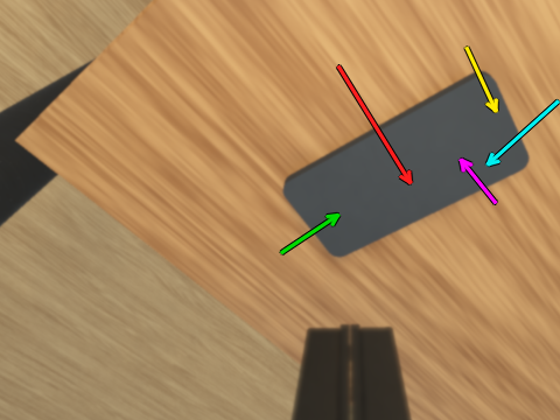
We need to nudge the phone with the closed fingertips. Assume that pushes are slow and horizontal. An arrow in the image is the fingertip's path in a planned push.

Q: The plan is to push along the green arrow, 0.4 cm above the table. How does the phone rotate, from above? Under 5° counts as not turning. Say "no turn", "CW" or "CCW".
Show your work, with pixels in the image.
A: The push goes from (282, 252) to (337, 215).
In the image, it goes mostly right.
The center of mass is at (403, 173).
The push's line passes through the center of mass.
Pushing right, through the center of mass, slides it with almost no turn.
Answer: no turn
